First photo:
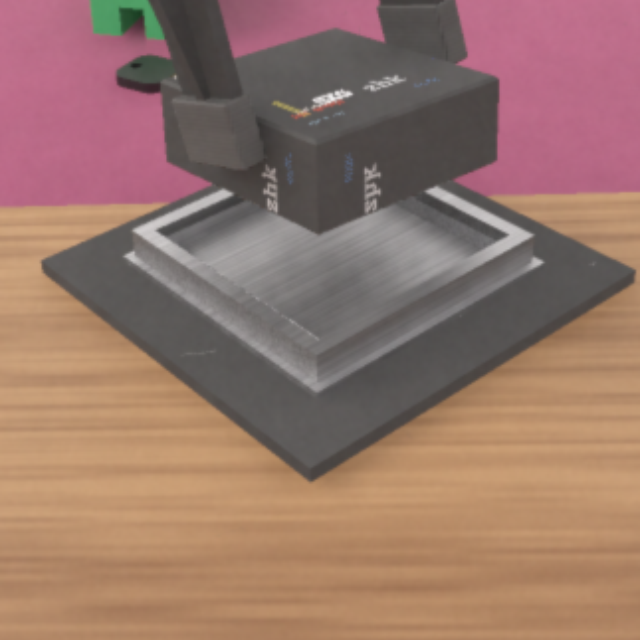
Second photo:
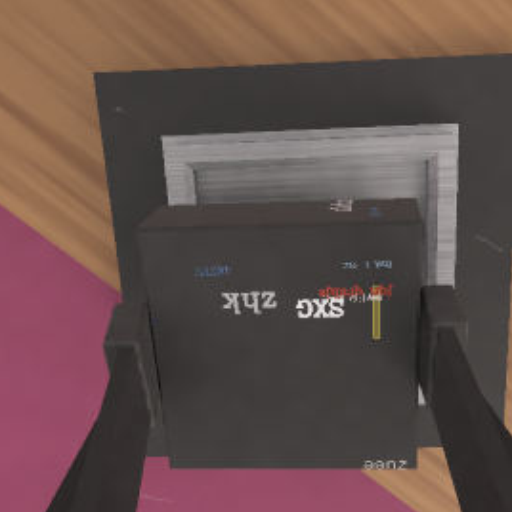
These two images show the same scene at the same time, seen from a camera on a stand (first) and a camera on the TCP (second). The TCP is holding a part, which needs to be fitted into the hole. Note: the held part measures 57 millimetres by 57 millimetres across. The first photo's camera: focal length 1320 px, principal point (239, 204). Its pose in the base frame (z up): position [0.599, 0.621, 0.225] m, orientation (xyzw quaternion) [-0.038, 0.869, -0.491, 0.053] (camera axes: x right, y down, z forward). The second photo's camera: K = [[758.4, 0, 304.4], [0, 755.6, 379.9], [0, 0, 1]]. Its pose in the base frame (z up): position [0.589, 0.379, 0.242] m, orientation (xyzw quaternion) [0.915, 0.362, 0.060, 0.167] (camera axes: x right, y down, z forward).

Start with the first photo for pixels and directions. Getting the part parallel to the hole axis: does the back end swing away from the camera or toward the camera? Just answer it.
Toward
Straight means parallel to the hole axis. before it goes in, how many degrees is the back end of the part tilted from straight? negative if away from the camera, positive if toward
-6°
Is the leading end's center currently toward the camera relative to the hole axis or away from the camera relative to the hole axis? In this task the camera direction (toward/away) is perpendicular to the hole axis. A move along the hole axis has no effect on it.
Away
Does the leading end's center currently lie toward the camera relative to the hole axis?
No
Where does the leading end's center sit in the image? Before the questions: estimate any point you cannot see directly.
(329, 164)
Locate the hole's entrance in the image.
(329, 232)
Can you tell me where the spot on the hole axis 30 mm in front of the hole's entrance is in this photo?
(326, 123)
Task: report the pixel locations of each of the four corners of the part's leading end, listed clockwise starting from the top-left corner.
(171, 164), (337, 107), (491, 163), (318, 235)
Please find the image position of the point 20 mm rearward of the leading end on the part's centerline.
(327, 86)
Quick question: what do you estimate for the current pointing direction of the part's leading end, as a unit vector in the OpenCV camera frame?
[0.05, 0.91, 0.42]
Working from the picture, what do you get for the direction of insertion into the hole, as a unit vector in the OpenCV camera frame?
[0.06, 0.86, 0.51]
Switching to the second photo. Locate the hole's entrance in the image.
(315, 282)
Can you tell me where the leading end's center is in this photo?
(293, 320)
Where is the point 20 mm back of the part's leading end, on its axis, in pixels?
(285, 352)
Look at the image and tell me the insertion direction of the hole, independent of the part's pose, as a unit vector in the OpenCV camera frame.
[0.01, -0.35, 0.94]
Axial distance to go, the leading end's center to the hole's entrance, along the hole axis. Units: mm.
14.9 mm
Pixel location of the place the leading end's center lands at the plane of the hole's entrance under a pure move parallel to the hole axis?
(295, 304)
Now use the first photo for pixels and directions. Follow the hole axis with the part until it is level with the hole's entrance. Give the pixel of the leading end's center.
(330, 216)
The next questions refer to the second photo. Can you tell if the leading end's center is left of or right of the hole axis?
Left
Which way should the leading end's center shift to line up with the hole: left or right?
Right
